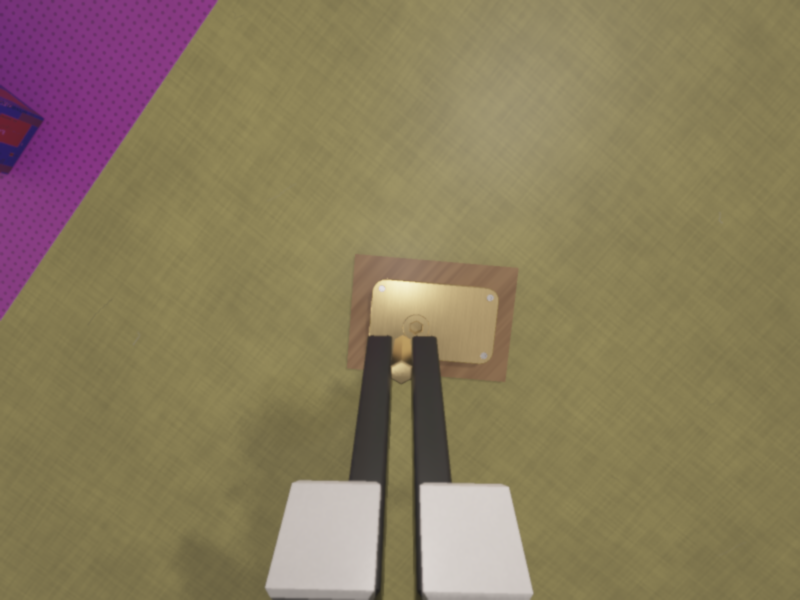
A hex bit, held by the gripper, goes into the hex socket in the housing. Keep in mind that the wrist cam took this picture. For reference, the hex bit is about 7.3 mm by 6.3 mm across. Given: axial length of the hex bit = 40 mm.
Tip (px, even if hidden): x=402, y=343
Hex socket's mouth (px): x=416, y=328
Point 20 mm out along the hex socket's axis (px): x=417, y=334
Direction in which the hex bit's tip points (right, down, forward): [0.02, -0.09, 1.00]

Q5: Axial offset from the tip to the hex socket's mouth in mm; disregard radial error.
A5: Unclear when looking along the axis: probably 55 to 76 mm. A side view would help.
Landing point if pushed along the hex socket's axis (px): x=402, y=320

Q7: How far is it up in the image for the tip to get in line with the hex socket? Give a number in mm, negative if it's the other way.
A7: -4.2

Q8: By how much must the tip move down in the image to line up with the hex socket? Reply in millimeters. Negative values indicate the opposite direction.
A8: 4.2

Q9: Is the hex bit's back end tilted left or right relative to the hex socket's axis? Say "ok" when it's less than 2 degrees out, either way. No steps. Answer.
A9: ok
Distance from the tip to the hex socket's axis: 8.9 mm
